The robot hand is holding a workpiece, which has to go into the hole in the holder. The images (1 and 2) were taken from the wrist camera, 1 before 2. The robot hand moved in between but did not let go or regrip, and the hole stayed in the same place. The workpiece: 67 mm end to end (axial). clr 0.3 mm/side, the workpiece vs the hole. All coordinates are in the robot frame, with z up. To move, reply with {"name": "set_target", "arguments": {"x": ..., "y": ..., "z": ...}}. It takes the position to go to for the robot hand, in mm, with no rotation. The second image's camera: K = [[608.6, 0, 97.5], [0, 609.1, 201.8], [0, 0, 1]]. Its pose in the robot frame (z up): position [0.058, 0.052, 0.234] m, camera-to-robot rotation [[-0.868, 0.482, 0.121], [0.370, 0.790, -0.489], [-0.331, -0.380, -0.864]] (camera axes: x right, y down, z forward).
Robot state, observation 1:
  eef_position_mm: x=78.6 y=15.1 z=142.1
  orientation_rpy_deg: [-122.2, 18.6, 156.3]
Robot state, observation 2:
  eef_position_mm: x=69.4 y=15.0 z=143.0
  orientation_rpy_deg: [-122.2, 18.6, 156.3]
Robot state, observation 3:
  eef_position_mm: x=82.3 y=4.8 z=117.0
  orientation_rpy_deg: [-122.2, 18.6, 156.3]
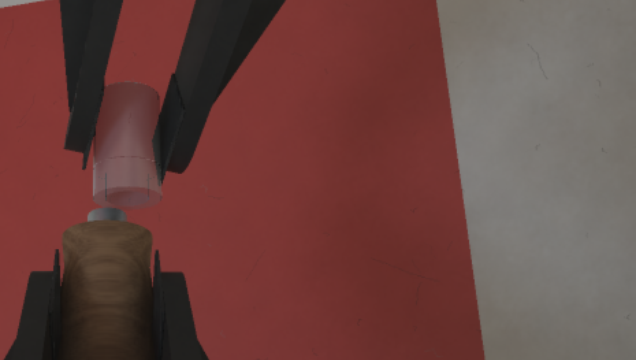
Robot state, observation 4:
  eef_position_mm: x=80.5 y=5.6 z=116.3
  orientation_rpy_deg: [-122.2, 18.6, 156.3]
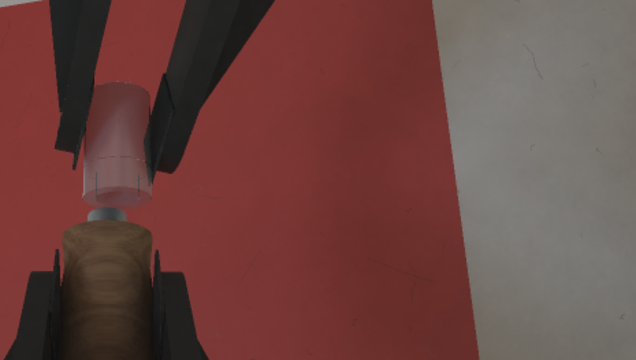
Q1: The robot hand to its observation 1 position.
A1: {"name": "set_target", "arguments": {"x": 78.6, "y": 15.1, "z": 142.1}}
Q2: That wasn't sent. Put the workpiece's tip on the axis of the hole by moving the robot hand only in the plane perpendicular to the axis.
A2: {"name": "set_target", "arguments": {"x": 77.0, "y": 7.7, "z": 121.8}}
